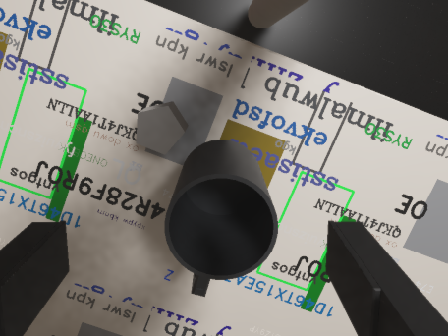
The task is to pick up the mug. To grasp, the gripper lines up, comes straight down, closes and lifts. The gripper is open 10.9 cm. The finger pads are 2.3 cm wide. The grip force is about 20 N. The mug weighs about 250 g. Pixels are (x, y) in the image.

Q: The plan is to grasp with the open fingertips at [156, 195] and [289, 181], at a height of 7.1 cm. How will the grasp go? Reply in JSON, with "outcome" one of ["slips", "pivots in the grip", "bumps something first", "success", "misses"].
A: {"outcome": "success"}
